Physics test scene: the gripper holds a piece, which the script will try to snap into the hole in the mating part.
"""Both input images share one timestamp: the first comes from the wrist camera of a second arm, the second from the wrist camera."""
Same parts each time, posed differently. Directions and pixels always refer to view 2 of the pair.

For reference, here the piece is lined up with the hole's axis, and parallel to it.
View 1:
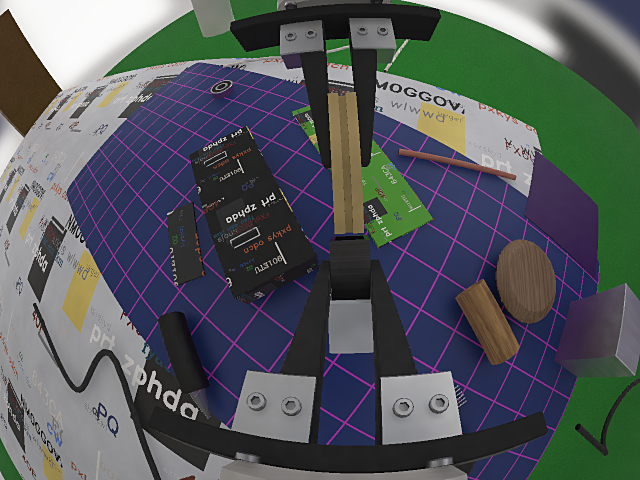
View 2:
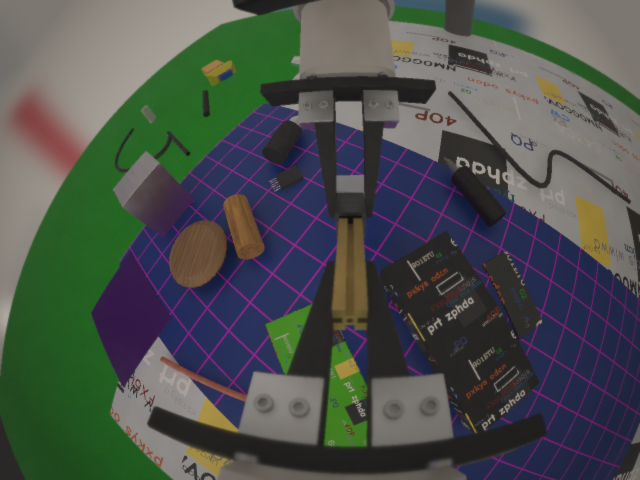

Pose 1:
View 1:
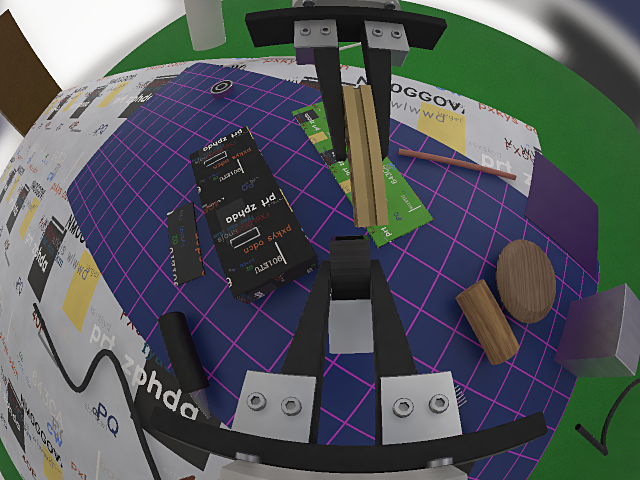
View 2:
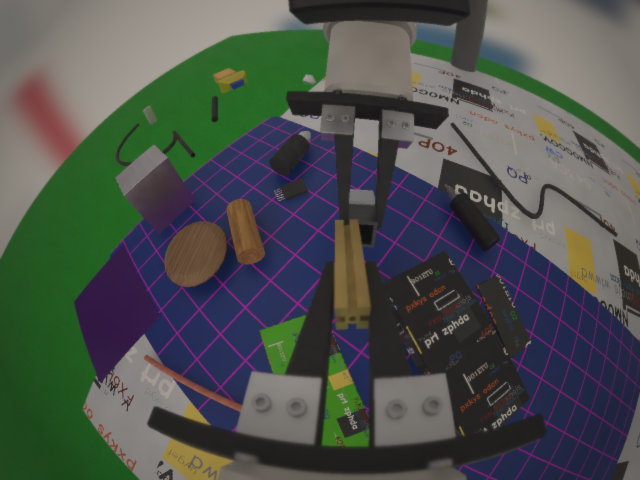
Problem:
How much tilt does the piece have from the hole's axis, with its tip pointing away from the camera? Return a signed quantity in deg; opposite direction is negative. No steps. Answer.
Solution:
-4
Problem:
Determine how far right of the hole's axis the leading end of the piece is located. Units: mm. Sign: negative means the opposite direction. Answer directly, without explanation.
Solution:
-6.8
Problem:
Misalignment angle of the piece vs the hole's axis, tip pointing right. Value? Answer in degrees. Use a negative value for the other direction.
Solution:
-2
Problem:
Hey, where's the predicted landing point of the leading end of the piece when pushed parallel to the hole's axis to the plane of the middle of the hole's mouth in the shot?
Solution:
(346, 225)

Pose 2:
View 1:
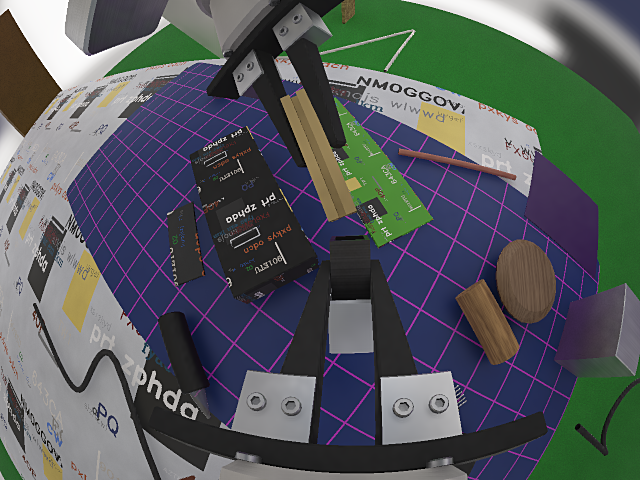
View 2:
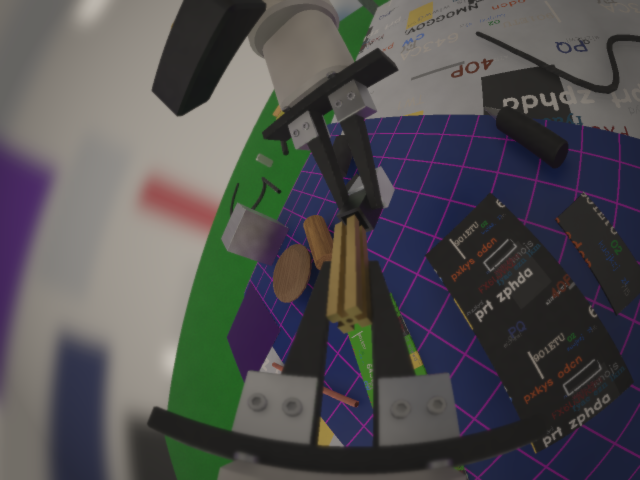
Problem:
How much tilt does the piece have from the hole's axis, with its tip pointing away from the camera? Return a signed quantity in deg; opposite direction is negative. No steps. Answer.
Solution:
13
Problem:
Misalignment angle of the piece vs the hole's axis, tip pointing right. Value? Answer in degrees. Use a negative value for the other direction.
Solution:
-15
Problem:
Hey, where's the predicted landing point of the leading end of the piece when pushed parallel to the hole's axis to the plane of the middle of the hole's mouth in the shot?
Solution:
(355, 218)

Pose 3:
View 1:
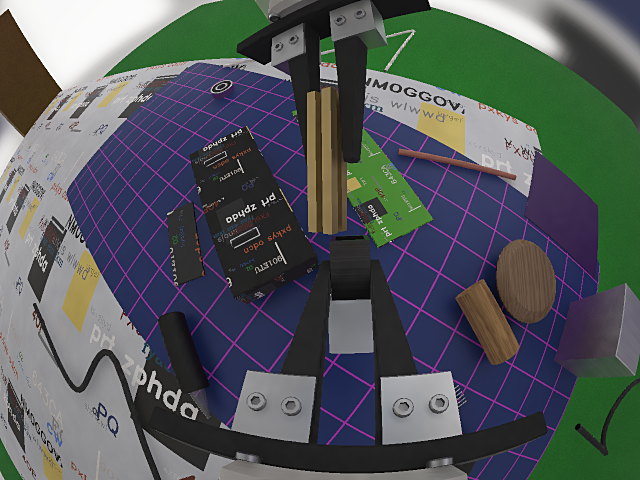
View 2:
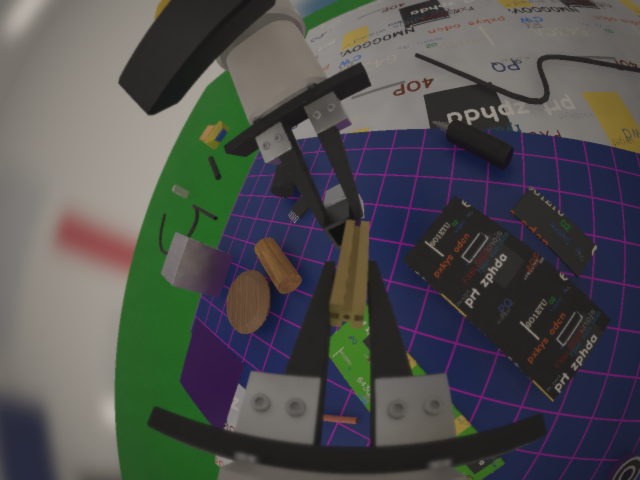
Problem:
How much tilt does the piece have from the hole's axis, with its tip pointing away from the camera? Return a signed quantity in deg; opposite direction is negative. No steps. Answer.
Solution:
3
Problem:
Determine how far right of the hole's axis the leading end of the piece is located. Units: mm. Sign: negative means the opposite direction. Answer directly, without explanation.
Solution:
6.6
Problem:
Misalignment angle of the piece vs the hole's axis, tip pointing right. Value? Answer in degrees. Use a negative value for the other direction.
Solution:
4
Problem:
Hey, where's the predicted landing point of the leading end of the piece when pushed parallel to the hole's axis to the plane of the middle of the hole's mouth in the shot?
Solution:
(357, 227)
